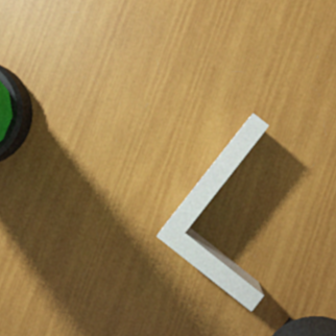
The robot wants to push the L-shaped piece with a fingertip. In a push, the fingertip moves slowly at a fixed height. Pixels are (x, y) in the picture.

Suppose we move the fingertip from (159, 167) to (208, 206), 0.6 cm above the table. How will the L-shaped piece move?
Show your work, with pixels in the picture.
In the picture, it goes mostly right.
The center of mass is at (214, 213).
The push's line passes through the center of mass.
Pushing right, through the center of mass, slides it with almost no turn.
Answer: It slides along with almost no turn.
